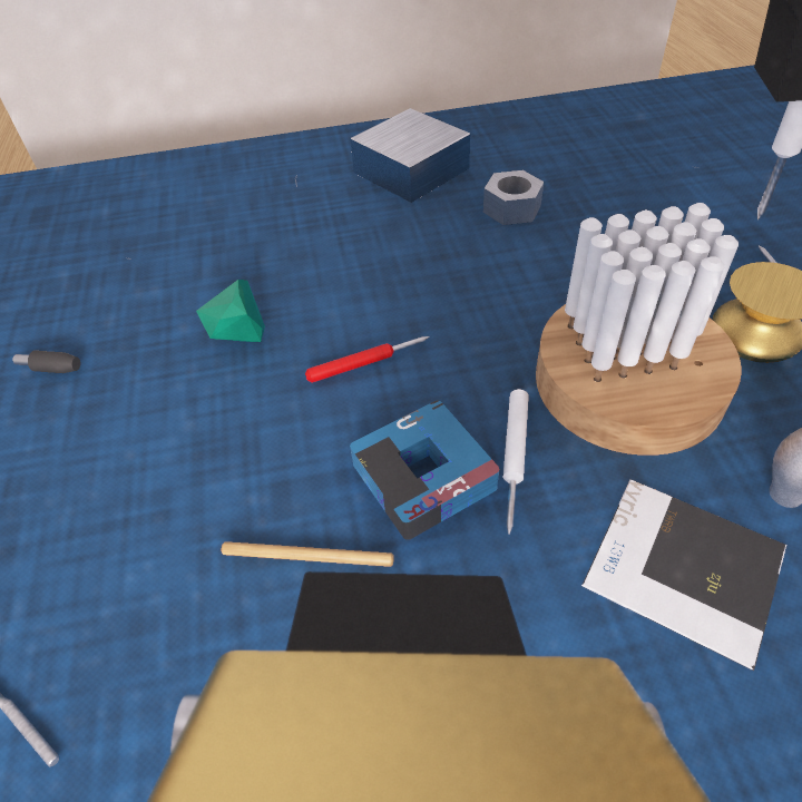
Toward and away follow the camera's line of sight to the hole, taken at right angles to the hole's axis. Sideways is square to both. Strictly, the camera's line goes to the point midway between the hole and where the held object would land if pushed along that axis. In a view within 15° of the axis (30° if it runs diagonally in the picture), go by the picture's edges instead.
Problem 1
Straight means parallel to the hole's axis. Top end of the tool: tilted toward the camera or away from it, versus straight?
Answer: Toward
